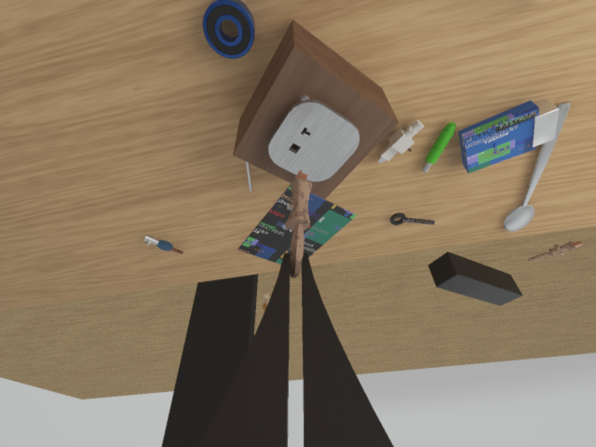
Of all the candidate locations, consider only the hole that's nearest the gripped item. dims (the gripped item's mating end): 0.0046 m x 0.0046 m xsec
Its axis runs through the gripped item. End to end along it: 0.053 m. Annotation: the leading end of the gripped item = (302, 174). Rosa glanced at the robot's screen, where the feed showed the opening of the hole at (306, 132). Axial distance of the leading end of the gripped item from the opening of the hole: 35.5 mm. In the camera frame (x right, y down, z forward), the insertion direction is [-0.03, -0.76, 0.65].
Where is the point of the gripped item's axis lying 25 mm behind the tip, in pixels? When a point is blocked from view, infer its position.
(299, 216)
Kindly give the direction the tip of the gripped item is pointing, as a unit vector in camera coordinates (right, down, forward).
[0.06, -0.86, 0.50]
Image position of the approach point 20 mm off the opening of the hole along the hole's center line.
(308, 153)
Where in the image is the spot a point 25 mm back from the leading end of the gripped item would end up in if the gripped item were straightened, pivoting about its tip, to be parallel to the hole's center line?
(304, 210)
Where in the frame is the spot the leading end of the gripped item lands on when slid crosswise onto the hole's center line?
(309, 172)
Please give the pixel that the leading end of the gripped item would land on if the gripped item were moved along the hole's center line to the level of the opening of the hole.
(299, 134)
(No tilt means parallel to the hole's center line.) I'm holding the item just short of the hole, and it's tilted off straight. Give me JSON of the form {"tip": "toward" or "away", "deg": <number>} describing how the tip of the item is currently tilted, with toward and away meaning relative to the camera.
{"tip": "toward", "deg": 10.1}
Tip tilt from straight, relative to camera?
10.1° toward the camera.
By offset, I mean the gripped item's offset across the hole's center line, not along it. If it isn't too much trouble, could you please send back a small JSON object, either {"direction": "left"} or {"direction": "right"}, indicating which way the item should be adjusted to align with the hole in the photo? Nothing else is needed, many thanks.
{"direction": "right"}
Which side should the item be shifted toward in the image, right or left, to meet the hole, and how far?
Right, 4 mm
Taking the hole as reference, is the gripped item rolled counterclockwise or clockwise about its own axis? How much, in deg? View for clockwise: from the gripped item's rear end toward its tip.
Unclear from this view: somewhere between 2.0° counterclockwise and 34.0° counterclockwise. I'd look again from closer, or from another side.
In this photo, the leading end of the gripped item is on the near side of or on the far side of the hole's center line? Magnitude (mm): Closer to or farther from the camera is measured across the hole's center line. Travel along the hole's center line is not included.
1 mm to the far side
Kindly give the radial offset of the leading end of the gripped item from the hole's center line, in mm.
4
